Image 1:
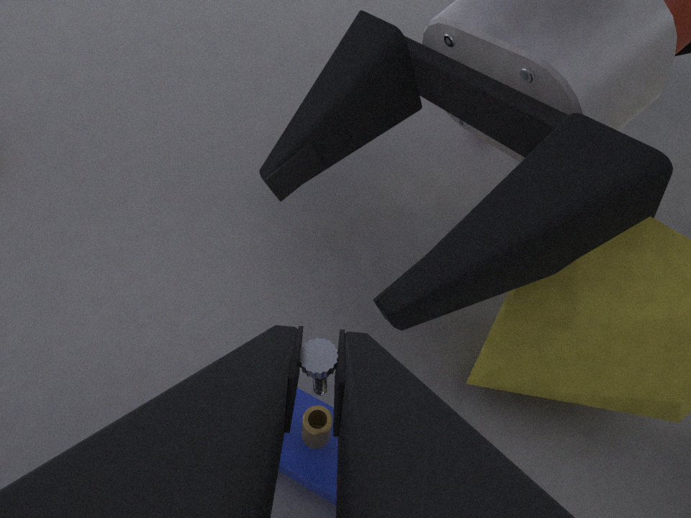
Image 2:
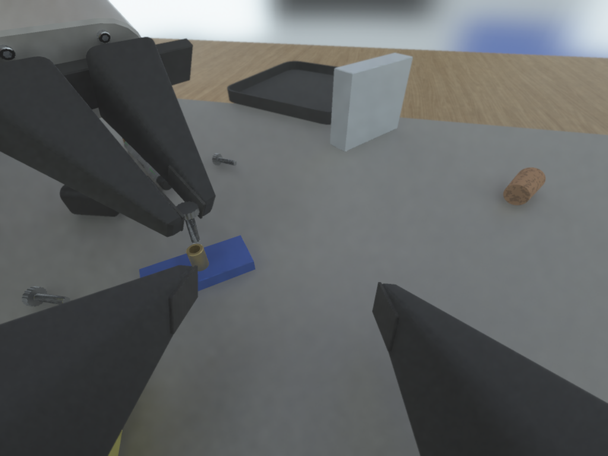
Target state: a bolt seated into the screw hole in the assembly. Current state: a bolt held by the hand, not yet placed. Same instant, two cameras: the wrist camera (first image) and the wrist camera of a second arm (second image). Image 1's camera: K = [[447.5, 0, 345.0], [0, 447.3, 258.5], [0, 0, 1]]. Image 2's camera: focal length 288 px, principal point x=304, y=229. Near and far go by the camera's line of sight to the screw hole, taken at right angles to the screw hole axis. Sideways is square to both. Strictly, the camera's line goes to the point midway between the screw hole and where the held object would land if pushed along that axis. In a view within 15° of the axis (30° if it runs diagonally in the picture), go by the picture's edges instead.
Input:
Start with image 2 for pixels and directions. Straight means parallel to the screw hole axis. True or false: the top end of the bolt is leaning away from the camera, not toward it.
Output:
True
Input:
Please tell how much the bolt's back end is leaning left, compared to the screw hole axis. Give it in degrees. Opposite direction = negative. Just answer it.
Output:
-3.6
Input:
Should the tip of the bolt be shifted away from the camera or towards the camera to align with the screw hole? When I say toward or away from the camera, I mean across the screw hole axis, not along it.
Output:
away
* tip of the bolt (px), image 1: x=320, y=389
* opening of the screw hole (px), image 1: x=317, y=419
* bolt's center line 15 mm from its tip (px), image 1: x=318, y=363
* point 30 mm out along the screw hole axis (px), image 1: x=322, y=370
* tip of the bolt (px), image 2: x=195, y=240
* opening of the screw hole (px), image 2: x=194, y=249
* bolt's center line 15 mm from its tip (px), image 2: x=188, y=215
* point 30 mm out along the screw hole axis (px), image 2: x=175, y=201
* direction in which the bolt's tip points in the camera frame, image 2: [-0.03, 0.76, 0.64]
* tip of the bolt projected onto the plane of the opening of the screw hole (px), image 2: x=200, y=253
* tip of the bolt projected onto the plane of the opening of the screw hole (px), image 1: x=319, y=402
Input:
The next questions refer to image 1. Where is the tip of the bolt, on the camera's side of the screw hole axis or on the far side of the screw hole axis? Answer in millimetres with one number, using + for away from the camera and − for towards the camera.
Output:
5
